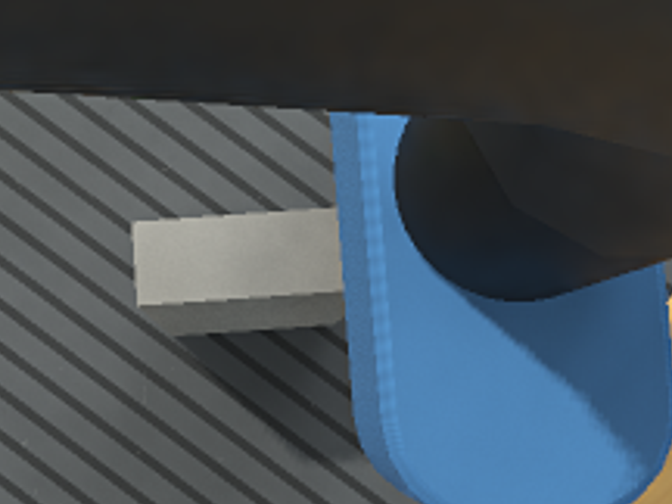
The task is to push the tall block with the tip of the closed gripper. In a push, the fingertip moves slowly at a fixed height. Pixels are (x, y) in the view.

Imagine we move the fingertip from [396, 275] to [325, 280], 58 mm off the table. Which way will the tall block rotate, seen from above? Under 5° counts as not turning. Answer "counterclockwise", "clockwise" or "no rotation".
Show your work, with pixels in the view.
In the view, it goes mostly left.
The center of mass is at [252, 283].
The push's line passes through the center of mass.
Pushing left, through the center of mass, slides it with almost no turn.
Answer: no rotation
